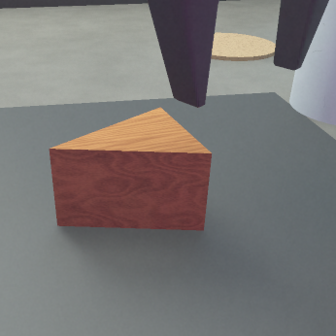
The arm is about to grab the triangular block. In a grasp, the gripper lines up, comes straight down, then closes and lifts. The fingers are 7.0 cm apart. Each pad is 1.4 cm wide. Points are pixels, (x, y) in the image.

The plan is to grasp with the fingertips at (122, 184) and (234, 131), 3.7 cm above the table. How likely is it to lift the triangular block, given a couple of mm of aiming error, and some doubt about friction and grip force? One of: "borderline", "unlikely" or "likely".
borderline
